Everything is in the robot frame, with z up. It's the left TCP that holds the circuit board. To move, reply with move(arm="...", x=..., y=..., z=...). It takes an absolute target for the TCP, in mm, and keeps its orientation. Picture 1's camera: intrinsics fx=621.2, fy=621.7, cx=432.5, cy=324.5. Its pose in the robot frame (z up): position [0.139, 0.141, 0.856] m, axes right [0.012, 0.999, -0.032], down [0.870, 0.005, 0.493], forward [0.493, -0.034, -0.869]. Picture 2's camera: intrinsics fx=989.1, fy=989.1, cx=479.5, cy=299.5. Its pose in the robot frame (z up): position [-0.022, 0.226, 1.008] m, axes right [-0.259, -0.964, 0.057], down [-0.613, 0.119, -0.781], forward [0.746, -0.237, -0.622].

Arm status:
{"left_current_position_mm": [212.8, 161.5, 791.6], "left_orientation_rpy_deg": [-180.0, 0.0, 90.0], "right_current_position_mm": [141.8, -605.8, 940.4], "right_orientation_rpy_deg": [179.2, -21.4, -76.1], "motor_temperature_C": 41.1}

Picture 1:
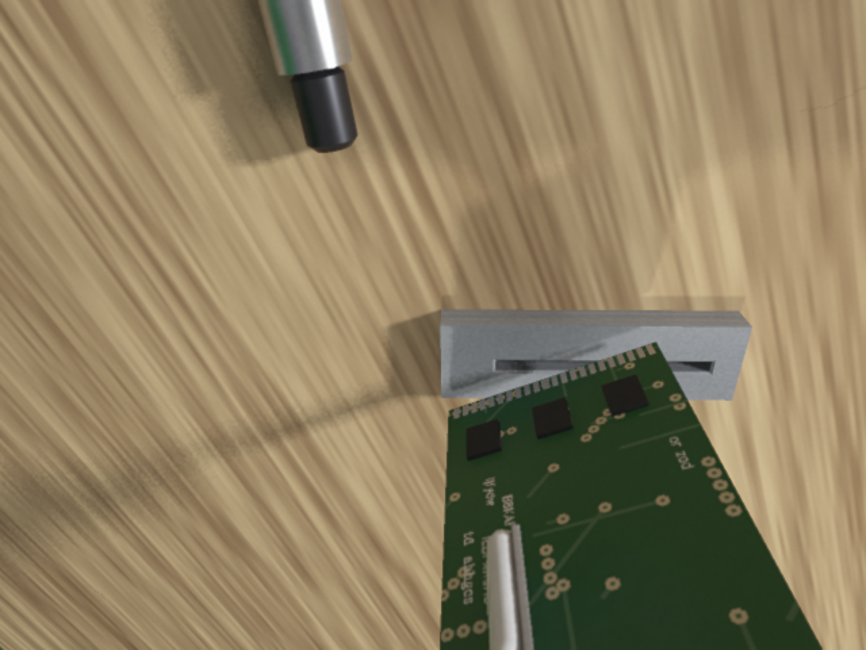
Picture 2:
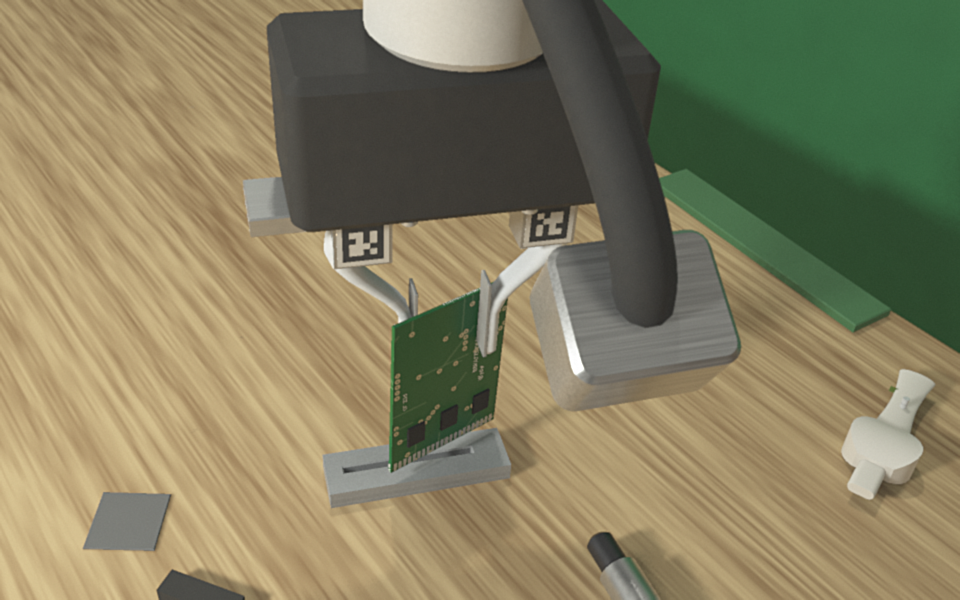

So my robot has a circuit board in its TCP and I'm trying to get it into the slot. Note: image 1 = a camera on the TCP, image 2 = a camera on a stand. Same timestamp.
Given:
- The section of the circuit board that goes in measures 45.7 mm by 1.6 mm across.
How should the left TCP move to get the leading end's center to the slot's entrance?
move(arm="left", x=213.0, y=173.8, z=786.3)
